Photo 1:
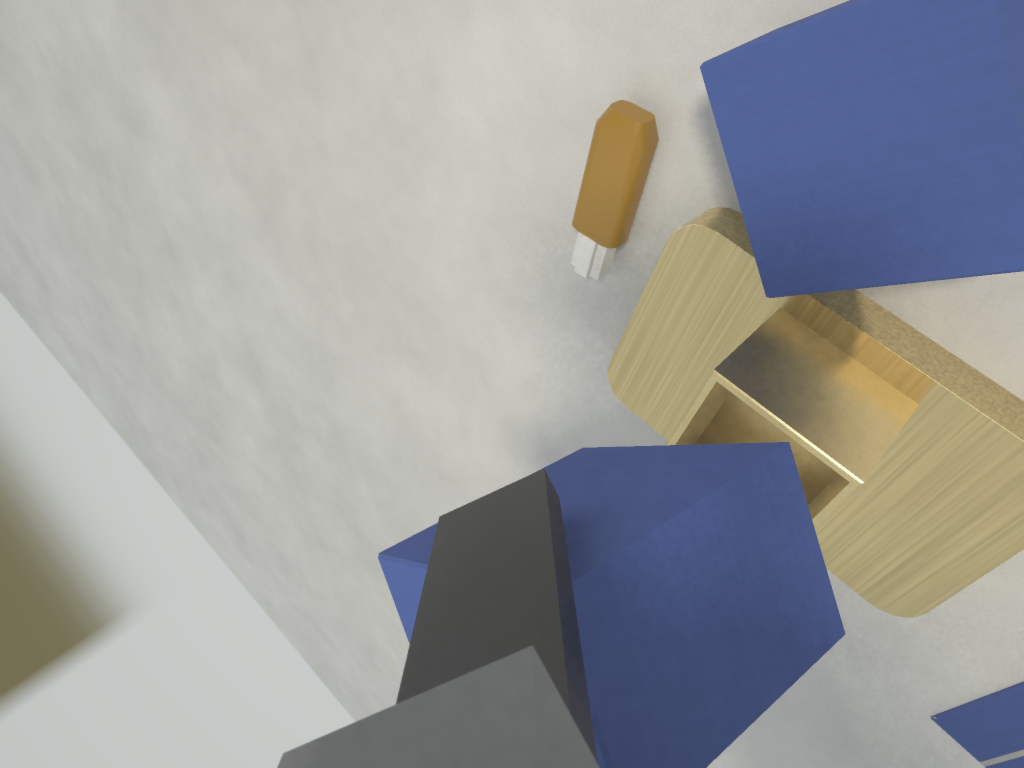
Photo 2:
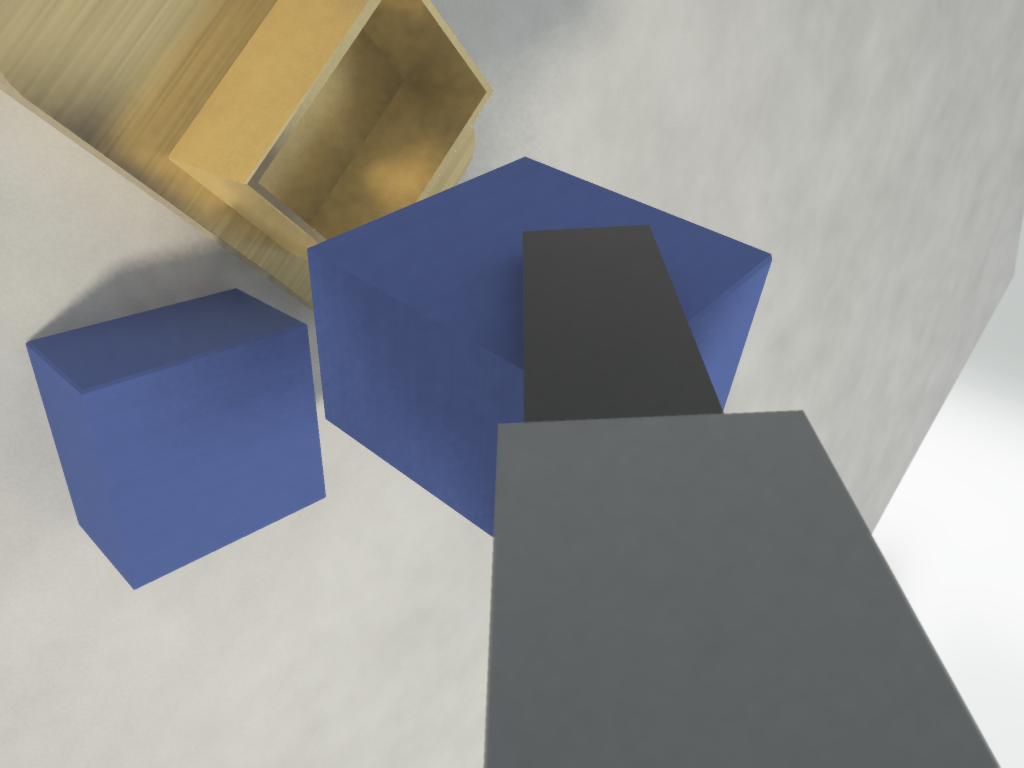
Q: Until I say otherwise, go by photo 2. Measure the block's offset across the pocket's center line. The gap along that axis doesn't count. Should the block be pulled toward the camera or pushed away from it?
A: pushed
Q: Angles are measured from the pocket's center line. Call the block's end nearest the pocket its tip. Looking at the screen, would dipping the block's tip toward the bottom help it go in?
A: Yes
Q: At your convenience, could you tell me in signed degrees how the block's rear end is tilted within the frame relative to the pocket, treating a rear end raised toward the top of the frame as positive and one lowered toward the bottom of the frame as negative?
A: -6.8°
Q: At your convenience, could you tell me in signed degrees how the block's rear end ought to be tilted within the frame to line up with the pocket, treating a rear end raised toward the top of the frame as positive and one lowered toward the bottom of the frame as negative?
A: +6.8°
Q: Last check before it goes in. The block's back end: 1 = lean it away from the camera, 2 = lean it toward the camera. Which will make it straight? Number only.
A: 2
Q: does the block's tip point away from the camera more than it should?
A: no
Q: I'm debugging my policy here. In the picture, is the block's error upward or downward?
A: Downward
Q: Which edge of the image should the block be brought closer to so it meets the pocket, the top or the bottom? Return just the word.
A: top
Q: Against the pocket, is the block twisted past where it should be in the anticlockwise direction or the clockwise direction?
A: clockwise
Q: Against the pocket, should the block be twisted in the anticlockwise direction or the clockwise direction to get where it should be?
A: anticlockwise
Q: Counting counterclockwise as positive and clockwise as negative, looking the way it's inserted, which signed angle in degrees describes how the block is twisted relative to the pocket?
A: -38.0°
